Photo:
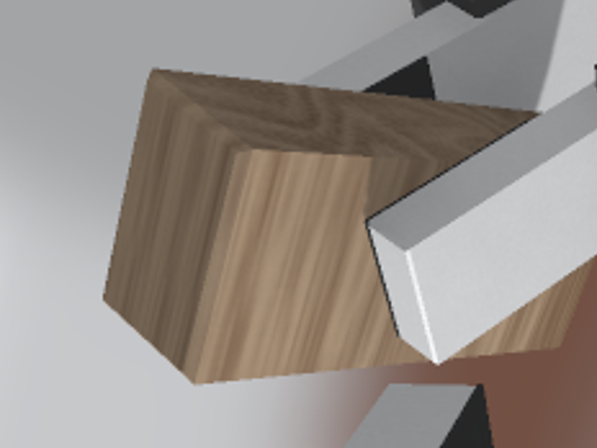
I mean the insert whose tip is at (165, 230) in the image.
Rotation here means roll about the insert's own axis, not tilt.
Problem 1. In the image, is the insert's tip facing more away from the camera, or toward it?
Toward
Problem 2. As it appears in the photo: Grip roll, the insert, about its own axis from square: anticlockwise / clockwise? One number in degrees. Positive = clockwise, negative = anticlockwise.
3
